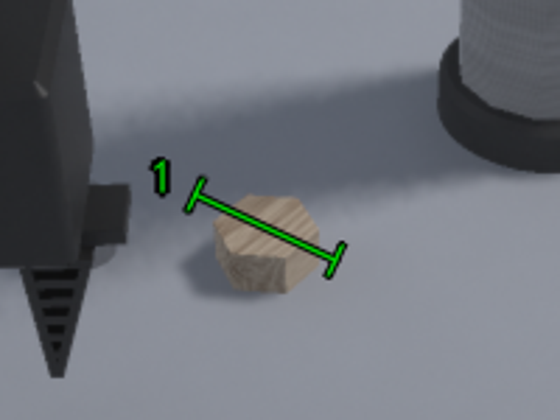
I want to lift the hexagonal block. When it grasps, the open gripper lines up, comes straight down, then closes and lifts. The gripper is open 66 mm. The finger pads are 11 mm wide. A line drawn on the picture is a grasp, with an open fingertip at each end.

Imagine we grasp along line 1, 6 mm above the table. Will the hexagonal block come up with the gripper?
Yes
